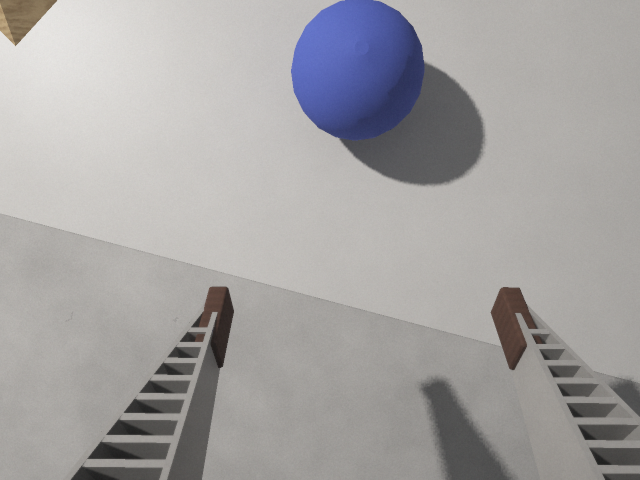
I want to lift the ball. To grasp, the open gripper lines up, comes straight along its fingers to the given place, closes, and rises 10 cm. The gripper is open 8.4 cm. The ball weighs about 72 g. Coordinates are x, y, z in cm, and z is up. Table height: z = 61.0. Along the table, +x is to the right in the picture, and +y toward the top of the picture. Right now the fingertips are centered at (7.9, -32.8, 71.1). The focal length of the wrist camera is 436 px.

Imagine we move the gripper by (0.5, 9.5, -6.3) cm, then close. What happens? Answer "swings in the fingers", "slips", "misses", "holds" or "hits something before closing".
holds

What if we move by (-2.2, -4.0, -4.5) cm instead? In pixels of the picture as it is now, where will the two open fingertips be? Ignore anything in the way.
(205, 371) and (401, 372)

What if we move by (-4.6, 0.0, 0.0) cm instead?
(90, 298) and (349, 299)

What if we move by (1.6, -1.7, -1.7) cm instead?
(287, 338) and (521, 339)

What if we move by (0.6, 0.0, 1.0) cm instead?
(243, 306) and (527, 307)
